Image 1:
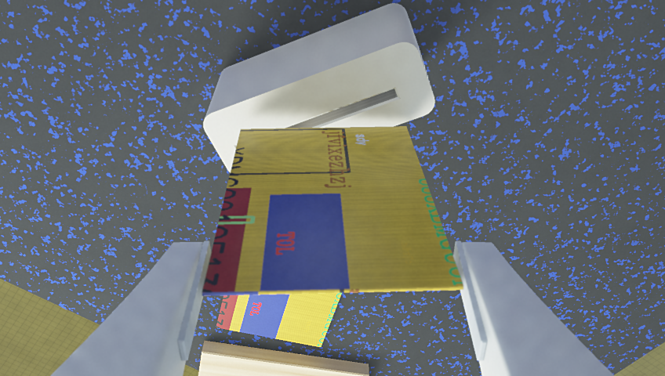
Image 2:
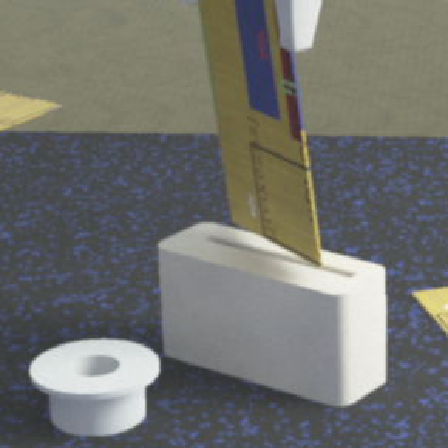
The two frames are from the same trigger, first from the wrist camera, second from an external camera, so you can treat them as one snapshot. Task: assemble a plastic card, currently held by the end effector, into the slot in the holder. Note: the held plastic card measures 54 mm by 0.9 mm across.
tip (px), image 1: (323, 128)
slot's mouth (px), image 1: (315, 122)
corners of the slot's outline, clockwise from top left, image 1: (236, 146), (394, 89), (397, 97), (240, 153)
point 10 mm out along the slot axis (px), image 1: (314, 137)
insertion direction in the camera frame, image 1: [0.00, -0.56, 0.83]
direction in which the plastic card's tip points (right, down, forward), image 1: [-0.04, -0.47, 0.88]
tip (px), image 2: (276, 244)
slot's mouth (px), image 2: (279, 255)
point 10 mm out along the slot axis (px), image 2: (278, 226)
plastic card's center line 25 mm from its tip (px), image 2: (265, 170)
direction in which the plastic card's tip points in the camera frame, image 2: [0.10, 0.89, 0.45]
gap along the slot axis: 2.7 mm
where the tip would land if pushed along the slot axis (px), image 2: (276, 252)
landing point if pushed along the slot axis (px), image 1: (323, 124)
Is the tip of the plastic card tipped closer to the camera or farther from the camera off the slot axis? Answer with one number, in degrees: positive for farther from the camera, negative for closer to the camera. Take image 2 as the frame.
1
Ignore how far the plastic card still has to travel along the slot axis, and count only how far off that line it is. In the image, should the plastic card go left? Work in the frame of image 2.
No
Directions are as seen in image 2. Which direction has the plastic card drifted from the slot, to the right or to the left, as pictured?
It has drifted to the left.
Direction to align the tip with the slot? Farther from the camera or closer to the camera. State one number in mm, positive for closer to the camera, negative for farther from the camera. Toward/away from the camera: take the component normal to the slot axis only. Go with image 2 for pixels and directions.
2.8
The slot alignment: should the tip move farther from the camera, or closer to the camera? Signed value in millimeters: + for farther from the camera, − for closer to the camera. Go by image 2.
-2.8
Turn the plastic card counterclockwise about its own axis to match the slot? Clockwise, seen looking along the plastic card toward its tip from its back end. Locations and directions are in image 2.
yes
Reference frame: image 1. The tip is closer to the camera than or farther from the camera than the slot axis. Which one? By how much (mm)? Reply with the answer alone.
0.6 mm farther
